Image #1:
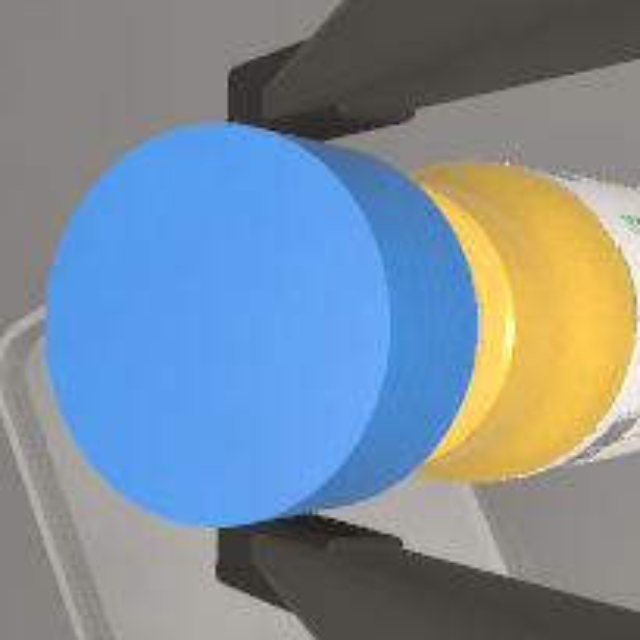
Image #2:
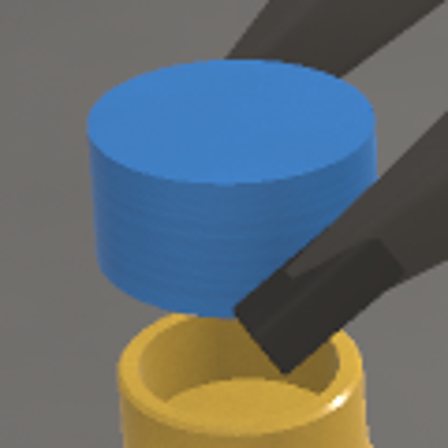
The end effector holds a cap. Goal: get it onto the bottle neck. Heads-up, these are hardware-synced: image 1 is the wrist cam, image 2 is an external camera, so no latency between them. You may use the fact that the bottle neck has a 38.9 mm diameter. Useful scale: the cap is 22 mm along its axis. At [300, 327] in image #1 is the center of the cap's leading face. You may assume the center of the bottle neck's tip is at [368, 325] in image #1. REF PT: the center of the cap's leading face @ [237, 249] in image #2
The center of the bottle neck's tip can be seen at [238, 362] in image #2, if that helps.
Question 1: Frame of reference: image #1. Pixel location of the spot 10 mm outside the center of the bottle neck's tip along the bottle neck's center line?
[330, 326]
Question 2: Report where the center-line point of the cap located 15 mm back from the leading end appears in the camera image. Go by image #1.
[235, 326]
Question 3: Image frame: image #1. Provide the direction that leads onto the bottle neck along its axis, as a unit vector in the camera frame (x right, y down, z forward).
[0.68, -0.03, 0.73]
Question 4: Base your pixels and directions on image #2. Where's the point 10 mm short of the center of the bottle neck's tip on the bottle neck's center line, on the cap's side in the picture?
[233, 306]
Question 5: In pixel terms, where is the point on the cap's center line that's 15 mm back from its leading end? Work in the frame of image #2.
[232, 161]
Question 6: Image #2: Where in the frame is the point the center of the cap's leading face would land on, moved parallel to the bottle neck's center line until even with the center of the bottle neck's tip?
[246, 360]
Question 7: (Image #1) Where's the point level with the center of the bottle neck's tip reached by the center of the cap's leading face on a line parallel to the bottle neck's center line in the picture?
[378, 325]
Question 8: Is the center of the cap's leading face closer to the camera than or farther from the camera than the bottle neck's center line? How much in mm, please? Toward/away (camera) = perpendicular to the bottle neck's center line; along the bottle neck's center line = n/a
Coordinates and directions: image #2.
0 mm
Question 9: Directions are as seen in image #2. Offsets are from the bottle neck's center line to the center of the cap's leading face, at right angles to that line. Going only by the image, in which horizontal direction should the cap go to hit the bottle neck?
Leftward
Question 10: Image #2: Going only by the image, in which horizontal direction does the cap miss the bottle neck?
Rightward
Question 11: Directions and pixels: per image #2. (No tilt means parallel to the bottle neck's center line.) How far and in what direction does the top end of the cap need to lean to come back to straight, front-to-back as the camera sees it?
2° toward the camera
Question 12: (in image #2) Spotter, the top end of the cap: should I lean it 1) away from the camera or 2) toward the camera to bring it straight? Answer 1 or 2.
2
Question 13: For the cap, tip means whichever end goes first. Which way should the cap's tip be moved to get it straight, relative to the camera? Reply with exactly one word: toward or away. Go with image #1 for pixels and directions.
toward
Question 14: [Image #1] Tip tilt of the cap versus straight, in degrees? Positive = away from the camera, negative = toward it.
+2°
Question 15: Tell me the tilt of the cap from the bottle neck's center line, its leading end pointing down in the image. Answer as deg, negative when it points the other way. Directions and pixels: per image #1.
1
